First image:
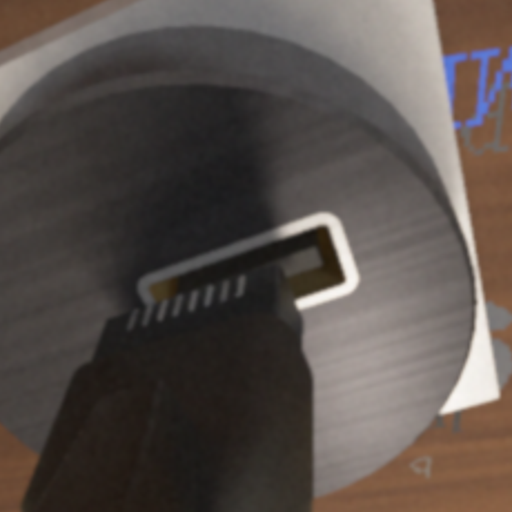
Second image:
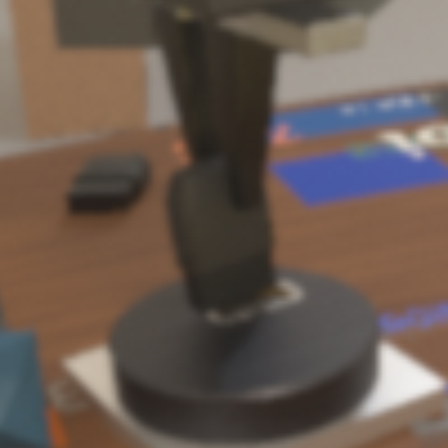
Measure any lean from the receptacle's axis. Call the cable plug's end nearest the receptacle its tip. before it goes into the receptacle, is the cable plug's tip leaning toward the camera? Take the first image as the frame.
no
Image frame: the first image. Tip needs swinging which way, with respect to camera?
Toward the camera.
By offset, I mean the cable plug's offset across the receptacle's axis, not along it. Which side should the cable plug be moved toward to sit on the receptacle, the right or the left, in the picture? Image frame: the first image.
right
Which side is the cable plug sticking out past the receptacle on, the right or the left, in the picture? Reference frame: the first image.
left
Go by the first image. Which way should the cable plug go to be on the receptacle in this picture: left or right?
right
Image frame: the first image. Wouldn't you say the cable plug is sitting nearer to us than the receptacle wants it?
No
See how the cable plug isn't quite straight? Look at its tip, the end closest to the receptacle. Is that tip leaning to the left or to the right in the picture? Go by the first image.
Right
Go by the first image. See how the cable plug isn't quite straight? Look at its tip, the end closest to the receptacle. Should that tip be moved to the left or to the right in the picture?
Left
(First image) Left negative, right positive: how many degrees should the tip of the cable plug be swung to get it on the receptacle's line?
-4°
